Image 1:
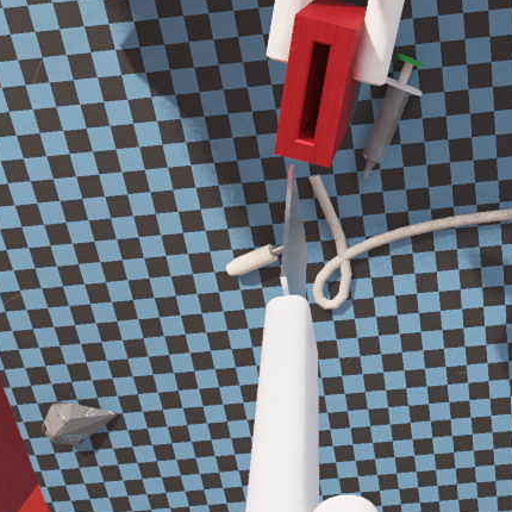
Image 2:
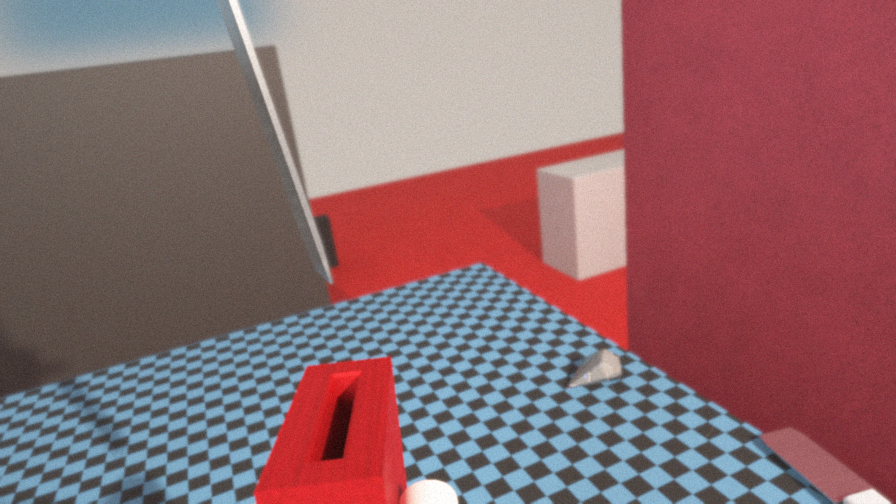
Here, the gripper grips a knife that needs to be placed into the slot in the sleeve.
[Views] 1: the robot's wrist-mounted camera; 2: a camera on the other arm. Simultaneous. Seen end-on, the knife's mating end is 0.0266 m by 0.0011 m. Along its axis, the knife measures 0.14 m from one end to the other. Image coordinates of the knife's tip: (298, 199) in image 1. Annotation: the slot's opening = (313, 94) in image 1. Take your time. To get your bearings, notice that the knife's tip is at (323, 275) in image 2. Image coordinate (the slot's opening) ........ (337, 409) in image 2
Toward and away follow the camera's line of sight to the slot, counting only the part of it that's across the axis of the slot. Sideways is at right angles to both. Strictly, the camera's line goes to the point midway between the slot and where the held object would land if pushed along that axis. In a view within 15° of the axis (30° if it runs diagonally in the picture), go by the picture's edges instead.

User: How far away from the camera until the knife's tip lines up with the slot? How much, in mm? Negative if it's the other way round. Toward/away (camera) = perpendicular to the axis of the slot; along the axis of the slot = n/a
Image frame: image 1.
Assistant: -23.6

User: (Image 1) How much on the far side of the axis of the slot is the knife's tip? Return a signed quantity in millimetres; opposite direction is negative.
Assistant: 23.6

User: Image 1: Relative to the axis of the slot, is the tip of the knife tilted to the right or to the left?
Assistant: Left

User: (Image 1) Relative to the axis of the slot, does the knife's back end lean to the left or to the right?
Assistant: Right

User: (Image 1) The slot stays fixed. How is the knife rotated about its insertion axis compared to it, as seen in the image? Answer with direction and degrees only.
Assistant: counterclockwise 17 degrees

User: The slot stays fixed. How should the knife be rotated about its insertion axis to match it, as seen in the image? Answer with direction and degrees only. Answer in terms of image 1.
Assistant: clockwise 17 degrees
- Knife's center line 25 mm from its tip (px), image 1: (296, 244)
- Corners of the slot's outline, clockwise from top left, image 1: (313, 42), (330, 46), (312, 144), (296, 140)
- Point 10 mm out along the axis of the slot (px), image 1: (306, 104)
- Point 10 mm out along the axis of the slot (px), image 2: (329, 356)
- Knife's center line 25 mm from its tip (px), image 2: (282, 161)
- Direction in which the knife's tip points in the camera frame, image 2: [0.28, 0.94, 0.21]
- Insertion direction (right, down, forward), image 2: [0.09, 0.97, 0.23]
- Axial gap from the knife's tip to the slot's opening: 17.9 mm
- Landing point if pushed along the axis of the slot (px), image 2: (335, 354)
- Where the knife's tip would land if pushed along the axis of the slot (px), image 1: (310, 176)

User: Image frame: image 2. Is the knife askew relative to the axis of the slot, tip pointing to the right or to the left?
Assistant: Right

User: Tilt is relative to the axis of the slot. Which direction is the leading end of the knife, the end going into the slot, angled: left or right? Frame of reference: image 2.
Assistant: right

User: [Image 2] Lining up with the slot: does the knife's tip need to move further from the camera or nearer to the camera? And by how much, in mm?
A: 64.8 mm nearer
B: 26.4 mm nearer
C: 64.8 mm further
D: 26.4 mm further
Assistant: B
